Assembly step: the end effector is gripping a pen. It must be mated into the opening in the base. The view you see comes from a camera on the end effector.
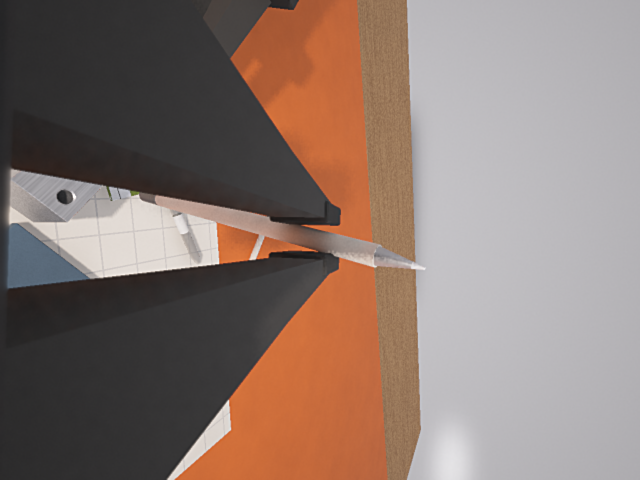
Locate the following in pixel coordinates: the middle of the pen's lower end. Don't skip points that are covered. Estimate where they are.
(145, 194)
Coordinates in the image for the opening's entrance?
(65, 197)
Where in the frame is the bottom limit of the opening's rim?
(67, 204)
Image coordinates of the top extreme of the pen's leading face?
(145, 188)
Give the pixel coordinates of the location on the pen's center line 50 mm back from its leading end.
(209, 211)
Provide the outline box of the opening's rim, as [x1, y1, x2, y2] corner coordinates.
[57, 189, 74, 204]
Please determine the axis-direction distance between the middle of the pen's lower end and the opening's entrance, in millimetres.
73 mm
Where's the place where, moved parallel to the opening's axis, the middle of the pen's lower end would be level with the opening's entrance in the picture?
(70, 198)
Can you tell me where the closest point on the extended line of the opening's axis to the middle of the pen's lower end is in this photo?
(140, 192)
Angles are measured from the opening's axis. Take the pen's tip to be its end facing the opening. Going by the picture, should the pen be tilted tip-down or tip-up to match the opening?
tip-down
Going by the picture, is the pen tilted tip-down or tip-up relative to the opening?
tip-up
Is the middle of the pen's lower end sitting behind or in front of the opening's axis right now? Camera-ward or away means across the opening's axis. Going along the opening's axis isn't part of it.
behind
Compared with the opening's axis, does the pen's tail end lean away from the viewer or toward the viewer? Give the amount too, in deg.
toward, 4.1°
